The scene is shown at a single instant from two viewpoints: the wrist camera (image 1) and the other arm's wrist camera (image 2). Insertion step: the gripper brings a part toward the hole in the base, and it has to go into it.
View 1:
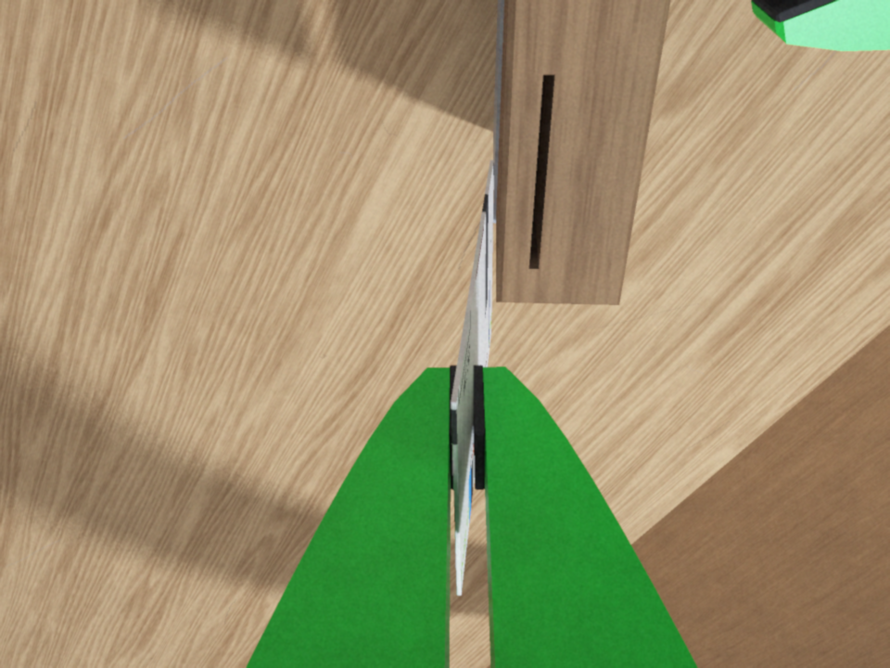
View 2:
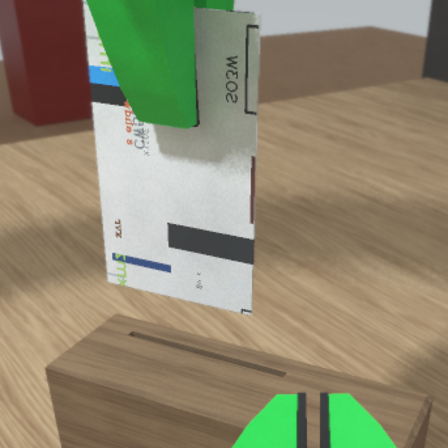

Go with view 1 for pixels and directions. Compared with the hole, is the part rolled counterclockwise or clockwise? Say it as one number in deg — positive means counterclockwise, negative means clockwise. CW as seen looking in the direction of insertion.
+1

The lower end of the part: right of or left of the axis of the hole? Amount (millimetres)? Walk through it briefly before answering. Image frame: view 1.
Tip at [490, 252], hole at [540, 180]
Gap along the axis ≈ 9.6 mm
Pushed straight in, it lands at [491, 234]
Its miss has a component of 51.8 px left
Scale that way ≈ 3.72 px/mm
Offset = 51.8 / 3.72 = 13.9 mm
=> Left, 13.9 mm

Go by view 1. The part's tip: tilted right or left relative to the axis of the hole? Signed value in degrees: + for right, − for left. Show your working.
Tip at [490, 252]
50 mm back along its center line: [474, 377]
If it were straight, that would be at [489, 378]
The difference has a component of 15.4 px left
At about 4.61 px/mm, that's 15.4 / 4.61 = 3.3 mm
Its rear end leans asin(3.3 / 50) = 4° that way, so its tip points right
=> +4

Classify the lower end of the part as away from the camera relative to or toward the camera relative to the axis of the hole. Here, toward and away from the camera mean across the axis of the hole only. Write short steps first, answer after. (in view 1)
View 1: tip at [490, 252], hole at [540, 180]
View 2: tip at [177, 298], hole at [204, 353]
Let g be the gap along the axis, d the offset away from view 1's camera, and s the offset to the right in view 1
s ≈ -13.9 mm
In view 1 it looks 17.3 mm out along the axis: 0.47 g + 0.88 d + 0.06 s = 17.3
In view 2 it looks 18.6 mm out along the axis: 0.84 g + 0.24 d - 0.49 s = 18.6
Solving: g = 9.6 mm, d = 15.5 mm
=> Away
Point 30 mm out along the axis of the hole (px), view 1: [546, 241]
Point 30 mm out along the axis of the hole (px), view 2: [200, 266]
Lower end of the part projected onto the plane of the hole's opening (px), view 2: [179, 323]

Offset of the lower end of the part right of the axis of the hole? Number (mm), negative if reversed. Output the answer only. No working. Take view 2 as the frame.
-7.5

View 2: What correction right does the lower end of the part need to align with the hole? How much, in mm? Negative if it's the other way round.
+7.5
